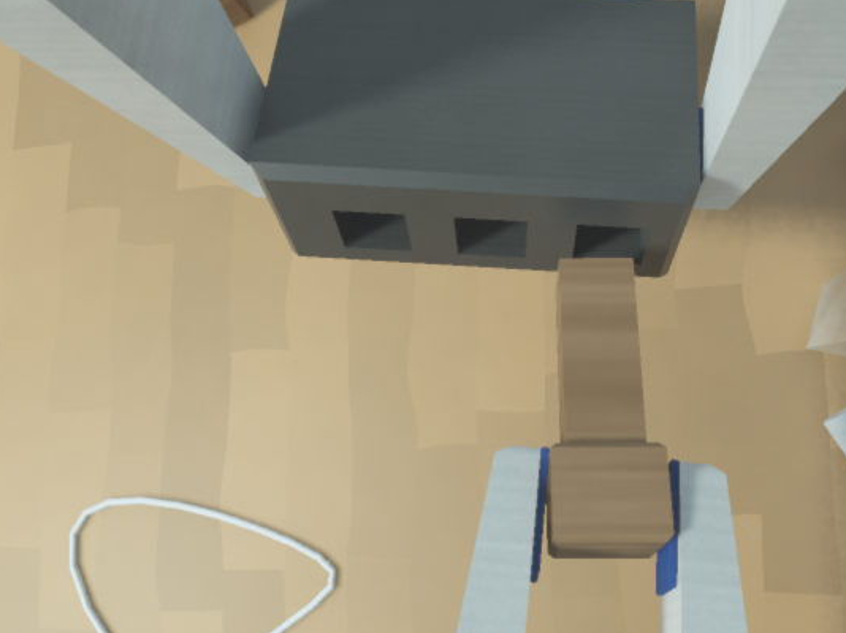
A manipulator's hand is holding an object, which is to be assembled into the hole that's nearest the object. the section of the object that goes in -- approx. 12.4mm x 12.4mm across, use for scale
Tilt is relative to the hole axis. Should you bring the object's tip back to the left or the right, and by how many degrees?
The right, 4°

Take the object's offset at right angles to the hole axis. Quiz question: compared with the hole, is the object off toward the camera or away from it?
Toward it

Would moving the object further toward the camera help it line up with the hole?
No

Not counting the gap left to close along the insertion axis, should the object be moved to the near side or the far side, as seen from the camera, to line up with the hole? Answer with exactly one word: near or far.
far

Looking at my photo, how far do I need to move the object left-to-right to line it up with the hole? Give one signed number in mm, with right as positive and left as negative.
+3.0 mm

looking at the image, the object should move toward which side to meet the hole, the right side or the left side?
the right side
